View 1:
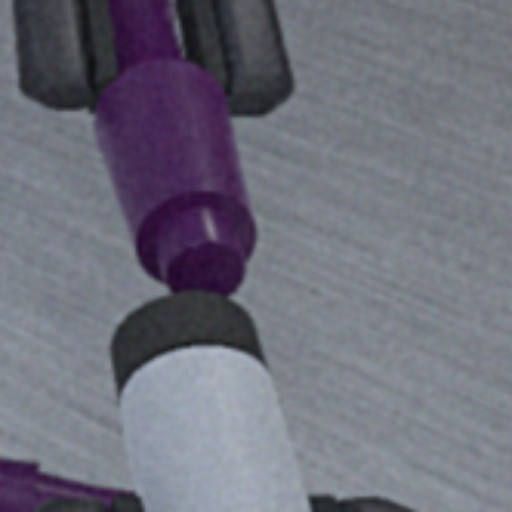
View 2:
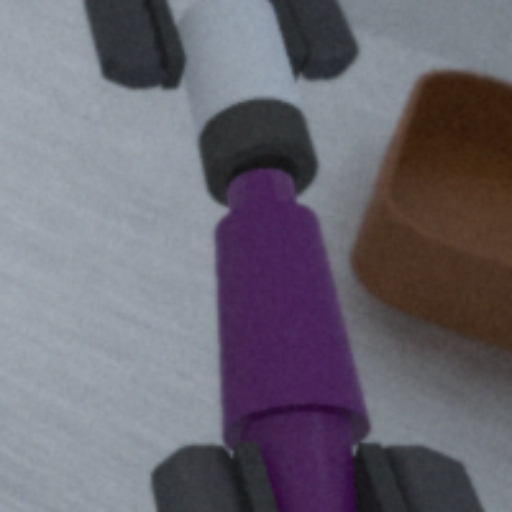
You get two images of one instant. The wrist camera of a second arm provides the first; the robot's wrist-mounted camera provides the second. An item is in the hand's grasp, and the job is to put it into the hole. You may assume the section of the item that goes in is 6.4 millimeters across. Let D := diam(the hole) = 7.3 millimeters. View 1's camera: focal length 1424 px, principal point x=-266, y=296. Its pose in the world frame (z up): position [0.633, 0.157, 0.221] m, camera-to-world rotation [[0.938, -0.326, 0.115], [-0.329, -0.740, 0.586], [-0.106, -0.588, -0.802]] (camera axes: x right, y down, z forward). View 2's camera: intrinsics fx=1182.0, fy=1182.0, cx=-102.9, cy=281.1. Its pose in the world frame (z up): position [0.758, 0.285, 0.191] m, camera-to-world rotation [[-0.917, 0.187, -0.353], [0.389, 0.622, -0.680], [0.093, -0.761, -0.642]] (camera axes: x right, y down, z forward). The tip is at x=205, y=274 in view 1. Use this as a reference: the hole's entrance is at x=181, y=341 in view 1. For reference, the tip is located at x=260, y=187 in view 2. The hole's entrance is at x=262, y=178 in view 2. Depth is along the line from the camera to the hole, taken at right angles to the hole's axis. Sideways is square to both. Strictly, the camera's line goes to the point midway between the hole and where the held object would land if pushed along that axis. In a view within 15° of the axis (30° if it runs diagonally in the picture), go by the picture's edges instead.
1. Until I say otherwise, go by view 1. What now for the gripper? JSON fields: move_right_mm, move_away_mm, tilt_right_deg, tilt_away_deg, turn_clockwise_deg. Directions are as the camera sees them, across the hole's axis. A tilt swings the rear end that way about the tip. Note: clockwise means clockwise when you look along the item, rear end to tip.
{"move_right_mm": -3.0, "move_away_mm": 2.4, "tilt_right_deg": 0, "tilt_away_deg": -7, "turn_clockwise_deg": 0}
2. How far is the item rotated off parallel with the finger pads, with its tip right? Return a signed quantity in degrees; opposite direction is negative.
-2.2
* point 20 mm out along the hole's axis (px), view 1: x=145, y=188
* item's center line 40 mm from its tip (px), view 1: x=141, y=57
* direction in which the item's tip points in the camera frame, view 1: [-0.10, 0.57, -0.81]
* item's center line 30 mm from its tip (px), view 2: x=300, y=472
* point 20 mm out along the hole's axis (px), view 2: x=302, y=337
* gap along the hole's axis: 4.3 mm
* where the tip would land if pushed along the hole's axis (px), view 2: x=252, y=155
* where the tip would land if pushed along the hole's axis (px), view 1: x=215, y=310
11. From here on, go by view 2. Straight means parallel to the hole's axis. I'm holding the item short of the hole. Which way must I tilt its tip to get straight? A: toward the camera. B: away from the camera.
B
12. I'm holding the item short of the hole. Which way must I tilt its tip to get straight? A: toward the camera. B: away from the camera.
B
